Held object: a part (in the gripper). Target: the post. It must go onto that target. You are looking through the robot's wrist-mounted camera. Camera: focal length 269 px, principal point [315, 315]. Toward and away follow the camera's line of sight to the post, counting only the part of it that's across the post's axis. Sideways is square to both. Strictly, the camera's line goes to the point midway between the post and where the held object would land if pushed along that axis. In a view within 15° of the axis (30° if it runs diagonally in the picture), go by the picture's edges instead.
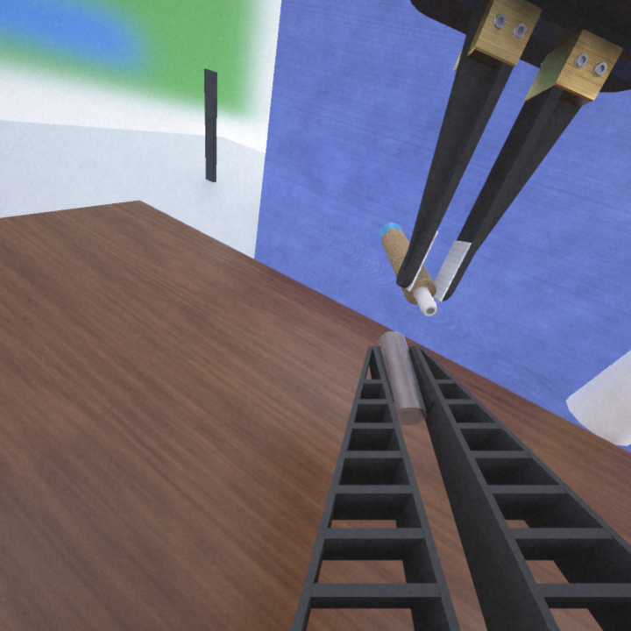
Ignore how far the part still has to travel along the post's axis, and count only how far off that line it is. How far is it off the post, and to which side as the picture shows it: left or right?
20.4 mm to the left
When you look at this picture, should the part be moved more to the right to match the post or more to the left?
right
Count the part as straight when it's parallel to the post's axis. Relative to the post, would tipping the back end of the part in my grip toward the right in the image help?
Yes
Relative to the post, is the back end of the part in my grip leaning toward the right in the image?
No
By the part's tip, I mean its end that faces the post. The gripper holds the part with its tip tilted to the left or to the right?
The tip is tilted to the right.
